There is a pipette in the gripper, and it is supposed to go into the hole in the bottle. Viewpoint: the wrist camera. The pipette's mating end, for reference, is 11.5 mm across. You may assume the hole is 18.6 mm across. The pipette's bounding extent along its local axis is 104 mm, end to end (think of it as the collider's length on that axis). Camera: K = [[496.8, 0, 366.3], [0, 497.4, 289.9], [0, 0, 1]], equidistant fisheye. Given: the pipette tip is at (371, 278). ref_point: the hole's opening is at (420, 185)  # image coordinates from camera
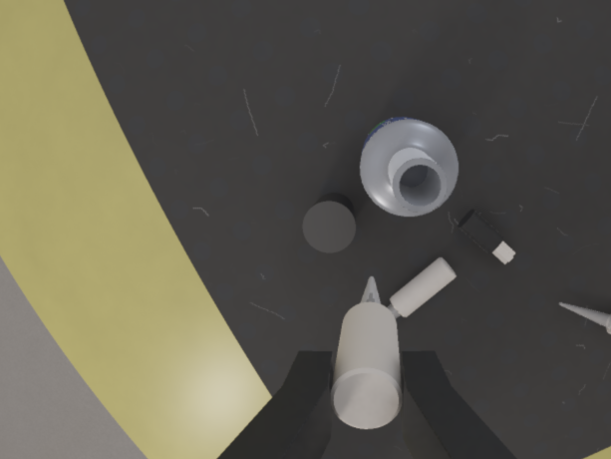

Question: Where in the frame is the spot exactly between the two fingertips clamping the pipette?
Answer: (366, 377)
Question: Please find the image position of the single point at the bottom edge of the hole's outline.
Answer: (419, 206)
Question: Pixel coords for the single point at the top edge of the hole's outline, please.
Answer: (420, 164)
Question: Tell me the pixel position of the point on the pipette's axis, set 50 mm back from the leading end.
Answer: (369, 321)
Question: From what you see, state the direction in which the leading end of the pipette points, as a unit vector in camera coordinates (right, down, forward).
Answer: [0.02, -0.33, 0.94]
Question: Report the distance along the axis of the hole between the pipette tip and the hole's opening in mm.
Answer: Hard to tell when looking along the axis: roughly 0 to 20 mm. A look from the side would settle it.
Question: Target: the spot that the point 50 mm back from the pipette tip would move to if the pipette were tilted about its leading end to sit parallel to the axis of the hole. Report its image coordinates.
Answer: (371, 325)
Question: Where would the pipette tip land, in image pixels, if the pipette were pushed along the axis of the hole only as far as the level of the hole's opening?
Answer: (371, 275)
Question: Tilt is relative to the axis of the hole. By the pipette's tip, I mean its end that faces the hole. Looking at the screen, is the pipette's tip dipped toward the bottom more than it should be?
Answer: Yes
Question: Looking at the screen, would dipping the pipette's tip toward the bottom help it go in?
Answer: No
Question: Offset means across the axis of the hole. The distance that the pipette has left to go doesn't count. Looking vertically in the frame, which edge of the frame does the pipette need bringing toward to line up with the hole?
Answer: The top edge
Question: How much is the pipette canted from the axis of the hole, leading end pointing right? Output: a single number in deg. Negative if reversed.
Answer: 1
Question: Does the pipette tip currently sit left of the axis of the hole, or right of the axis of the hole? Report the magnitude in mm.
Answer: left, 21 mm
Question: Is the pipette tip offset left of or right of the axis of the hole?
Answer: left
